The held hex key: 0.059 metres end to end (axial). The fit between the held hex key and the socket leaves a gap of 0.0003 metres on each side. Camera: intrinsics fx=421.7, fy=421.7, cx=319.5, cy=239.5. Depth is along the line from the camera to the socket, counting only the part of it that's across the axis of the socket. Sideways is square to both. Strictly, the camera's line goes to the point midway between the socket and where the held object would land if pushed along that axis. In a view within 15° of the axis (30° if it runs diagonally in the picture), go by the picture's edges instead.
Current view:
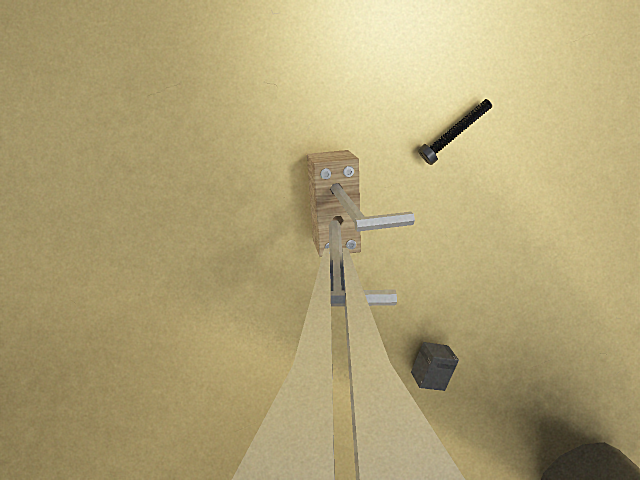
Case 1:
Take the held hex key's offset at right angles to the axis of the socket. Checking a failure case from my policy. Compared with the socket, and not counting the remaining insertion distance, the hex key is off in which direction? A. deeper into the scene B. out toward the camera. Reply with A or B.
B

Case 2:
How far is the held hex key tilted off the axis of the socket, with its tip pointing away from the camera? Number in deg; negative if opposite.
-1

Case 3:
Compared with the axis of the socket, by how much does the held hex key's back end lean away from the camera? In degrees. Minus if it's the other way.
+1

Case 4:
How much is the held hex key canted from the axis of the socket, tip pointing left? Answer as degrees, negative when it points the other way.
-12

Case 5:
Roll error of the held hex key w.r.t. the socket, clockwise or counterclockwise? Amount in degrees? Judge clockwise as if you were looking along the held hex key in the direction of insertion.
Clockwise, 1°

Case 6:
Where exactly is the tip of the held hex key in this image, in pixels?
[334, 224]

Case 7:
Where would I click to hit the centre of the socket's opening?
[337, 221]

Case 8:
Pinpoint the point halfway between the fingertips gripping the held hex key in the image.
[336, 260]

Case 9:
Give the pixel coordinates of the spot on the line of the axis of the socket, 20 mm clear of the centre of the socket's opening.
[346, 235]

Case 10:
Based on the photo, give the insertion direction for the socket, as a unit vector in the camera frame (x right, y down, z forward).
[-0.17, -0.38, 0.91]

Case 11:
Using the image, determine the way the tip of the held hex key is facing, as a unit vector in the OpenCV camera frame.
[0.01, -0.48, 0.88]

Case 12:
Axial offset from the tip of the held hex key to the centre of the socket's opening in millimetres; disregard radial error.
17.5 mm

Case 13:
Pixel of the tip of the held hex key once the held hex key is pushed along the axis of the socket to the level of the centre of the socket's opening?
[327, 212]

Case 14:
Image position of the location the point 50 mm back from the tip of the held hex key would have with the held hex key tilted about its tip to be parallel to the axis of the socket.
[362, 273]
